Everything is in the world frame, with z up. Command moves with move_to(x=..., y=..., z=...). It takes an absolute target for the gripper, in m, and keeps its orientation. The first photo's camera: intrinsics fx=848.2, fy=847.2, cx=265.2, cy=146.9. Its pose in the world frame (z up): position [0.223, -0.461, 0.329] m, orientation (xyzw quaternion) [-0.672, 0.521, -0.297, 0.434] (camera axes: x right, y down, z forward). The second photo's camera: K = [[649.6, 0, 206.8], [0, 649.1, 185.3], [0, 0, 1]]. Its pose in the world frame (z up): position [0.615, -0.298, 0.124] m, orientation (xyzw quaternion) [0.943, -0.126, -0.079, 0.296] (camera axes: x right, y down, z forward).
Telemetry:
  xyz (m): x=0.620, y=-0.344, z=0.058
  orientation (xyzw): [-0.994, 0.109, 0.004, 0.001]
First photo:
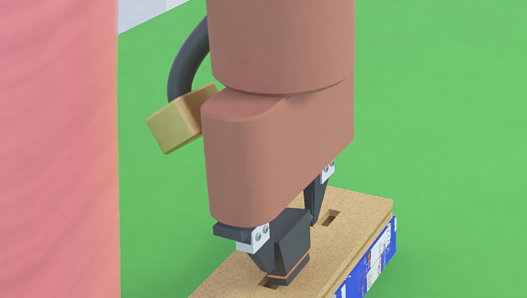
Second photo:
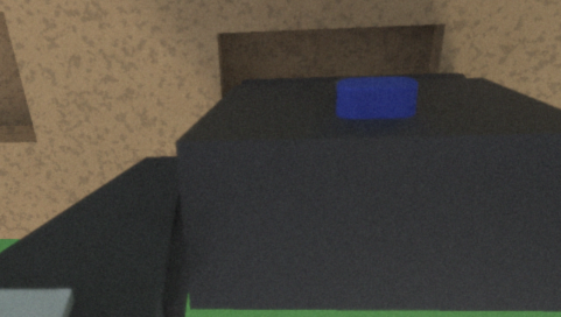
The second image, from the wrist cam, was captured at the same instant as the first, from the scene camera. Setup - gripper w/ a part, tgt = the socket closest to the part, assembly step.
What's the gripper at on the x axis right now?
0.620 m
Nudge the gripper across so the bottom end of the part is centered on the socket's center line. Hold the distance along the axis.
move_to(x=0.619, y=-0.337, z=0.058)
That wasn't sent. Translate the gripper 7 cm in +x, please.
move_to(x=0.690, y=-0.344, z=0.058)
